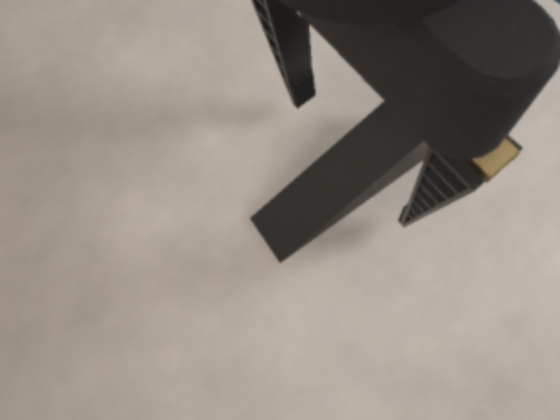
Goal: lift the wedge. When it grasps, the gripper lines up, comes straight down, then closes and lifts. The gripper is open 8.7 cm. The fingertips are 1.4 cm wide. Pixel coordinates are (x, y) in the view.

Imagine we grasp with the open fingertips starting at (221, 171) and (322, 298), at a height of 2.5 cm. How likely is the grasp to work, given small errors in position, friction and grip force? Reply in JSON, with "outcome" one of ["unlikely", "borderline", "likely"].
{"outcome": "unlikely"}
